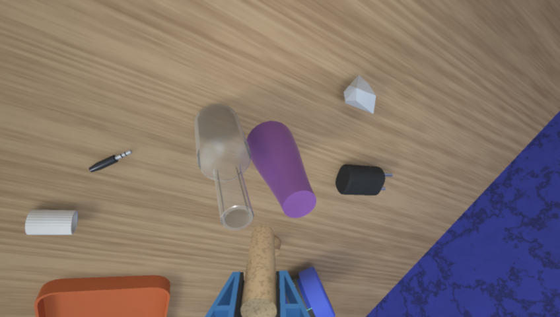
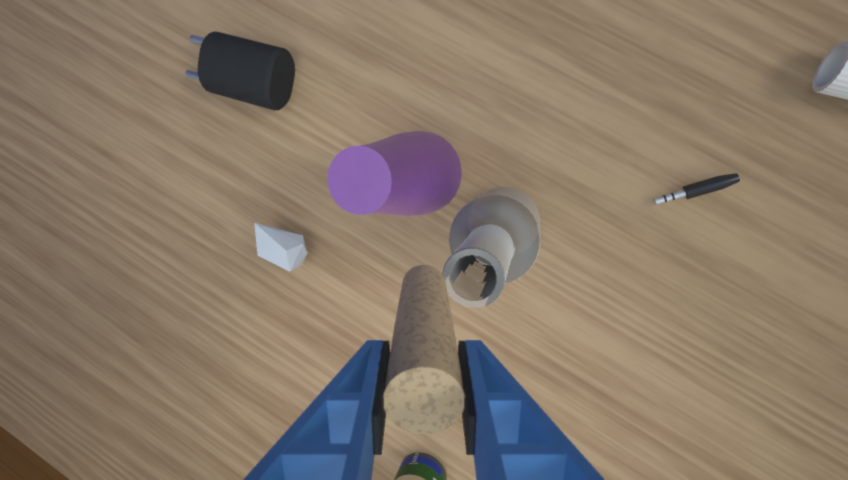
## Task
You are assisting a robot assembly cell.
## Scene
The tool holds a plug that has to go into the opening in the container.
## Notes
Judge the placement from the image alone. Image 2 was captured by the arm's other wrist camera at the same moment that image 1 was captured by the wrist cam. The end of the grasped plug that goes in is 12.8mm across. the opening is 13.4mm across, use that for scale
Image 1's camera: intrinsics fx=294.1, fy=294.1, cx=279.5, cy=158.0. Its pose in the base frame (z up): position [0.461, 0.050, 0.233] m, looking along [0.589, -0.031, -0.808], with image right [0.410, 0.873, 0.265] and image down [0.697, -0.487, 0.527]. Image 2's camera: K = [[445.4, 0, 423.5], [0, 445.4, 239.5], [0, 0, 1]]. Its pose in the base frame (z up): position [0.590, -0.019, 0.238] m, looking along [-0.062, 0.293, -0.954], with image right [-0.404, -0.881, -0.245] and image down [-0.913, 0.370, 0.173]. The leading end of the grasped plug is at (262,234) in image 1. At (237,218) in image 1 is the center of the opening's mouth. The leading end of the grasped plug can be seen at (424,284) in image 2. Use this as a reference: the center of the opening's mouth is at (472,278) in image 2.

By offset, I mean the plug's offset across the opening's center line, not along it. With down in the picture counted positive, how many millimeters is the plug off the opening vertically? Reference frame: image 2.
-1.0 mm
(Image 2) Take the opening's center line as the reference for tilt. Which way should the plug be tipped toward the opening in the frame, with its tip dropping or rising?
dropping
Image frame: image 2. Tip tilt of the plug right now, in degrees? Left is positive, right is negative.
+14°
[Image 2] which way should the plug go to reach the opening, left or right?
right
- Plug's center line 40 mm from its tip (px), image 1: (259,300)
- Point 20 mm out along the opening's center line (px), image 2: (461,299)
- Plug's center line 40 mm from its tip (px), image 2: (424,383)
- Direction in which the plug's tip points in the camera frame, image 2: [0.00, -0.34, 0.94]
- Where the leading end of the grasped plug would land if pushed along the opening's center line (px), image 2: (435,272)
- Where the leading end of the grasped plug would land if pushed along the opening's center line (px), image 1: (257,216)
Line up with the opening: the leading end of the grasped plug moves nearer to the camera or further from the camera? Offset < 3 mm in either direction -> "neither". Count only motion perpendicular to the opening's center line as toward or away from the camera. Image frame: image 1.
neither
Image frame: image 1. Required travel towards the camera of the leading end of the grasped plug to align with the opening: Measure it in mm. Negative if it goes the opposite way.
2.3
